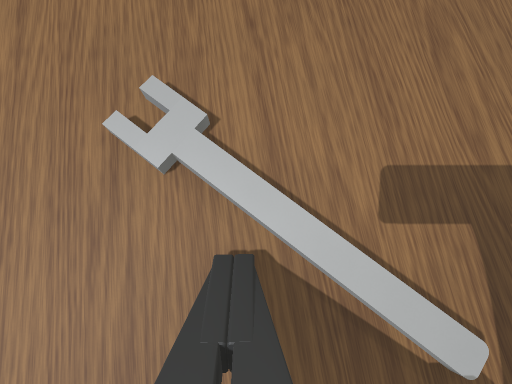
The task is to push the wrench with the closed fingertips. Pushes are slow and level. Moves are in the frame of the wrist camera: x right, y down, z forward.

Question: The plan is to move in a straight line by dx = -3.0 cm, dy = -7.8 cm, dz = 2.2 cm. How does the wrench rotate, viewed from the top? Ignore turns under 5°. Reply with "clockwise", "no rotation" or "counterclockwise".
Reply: clockwise
